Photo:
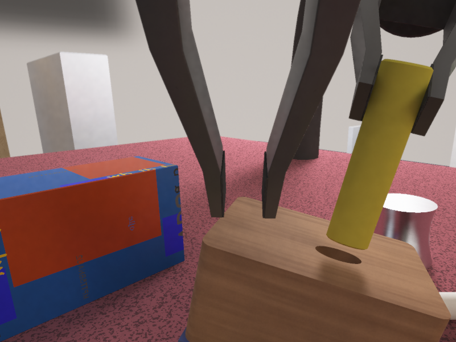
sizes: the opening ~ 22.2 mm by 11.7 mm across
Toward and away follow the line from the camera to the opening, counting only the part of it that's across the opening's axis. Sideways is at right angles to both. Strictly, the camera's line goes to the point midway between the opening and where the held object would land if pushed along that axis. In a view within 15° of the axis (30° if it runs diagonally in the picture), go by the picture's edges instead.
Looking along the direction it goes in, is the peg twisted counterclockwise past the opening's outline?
No.

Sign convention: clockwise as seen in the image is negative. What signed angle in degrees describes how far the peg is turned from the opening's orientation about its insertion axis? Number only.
-6

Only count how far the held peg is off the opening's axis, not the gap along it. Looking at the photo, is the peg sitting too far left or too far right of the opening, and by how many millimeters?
Too far right, 1.7 mm

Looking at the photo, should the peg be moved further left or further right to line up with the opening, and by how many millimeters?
Further left, 1.7 mm
